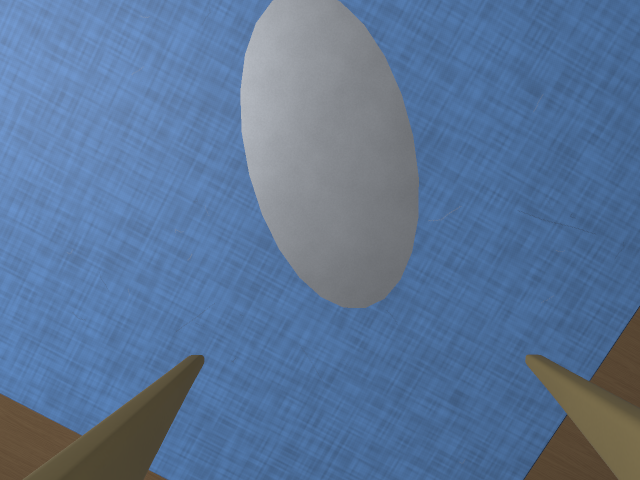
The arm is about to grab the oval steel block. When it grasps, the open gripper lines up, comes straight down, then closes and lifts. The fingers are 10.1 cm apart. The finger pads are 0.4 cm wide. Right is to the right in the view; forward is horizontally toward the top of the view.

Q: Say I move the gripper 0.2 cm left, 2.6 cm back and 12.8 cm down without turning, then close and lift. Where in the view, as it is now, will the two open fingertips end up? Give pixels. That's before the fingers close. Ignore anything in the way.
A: (257, 319) and (433, 319)

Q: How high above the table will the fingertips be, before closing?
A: 2.1 cm

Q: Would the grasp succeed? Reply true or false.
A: false

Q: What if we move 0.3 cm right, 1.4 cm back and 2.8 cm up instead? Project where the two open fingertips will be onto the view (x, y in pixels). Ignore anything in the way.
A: (190, 449) and (573, 450)

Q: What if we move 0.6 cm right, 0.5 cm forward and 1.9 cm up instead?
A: (206, 368) and (573, 368)
